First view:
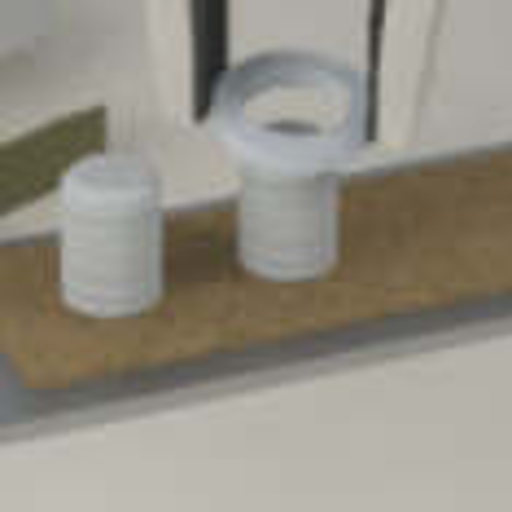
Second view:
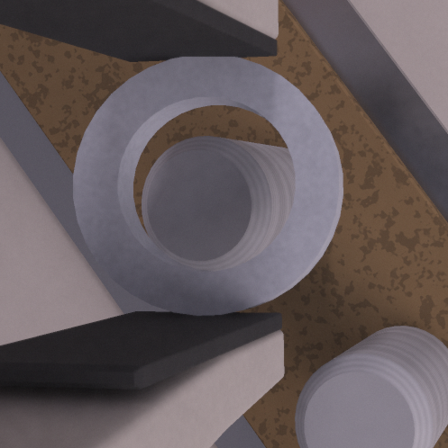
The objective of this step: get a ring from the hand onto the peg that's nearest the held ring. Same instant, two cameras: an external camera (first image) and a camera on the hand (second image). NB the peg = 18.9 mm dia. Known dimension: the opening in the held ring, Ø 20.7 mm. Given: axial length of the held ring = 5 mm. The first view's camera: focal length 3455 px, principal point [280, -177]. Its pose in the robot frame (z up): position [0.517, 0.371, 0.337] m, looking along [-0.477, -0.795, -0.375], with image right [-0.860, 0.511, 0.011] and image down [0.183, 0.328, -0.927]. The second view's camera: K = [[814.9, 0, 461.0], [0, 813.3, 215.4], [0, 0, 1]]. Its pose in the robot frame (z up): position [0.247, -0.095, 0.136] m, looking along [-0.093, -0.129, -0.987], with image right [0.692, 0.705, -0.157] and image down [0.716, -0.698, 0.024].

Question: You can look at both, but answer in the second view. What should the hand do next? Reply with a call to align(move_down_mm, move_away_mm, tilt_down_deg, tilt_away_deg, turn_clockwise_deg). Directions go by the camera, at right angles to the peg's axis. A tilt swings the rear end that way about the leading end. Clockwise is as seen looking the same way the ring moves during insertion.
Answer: align(2.3, 5.9, 5, 11, 0)
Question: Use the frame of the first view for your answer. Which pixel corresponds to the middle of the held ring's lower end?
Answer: [294, 121]
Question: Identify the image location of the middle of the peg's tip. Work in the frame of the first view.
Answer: [289, 137]
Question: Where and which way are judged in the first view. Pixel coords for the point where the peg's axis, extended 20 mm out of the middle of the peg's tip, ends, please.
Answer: [290, 42]
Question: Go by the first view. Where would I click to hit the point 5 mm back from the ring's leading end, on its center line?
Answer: [295, 100]
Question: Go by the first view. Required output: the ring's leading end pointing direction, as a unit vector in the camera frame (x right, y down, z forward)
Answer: [-0.04, 0.83, 0.56]
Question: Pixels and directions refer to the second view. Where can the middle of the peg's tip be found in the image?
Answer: [198, 205]
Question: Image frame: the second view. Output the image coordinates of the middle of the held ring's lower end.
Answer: [218, 187]
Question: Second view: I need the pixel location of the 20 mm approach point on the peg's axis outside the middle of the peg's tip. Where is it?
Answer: [111, 207]
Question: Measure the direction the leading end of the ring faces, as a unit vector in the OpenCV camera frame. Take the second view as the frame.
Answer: [-0.04, 0.06, 1.00]
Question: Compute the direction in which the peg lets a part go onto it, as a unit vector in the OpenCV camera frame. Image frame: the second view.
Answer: [0.16, -0.02, 0.99]
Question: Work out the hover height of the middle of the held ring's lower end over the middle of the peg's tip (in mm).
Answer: 6.6 mm
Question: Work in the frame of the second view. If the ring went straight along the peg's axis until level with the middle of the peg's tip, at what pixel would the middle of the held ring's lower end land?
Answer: [240, 188]
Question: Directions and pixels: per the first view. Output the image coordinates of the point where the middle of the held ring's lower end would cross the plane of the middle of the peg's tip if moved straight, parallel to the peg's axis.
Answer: [293, 153]
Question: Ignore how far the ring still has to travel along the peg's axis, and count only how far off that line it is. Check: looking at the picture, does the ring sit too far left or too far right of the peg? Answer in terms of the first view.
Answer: Too far right
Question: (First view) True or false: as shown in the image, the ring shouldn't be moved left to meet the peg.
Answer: False
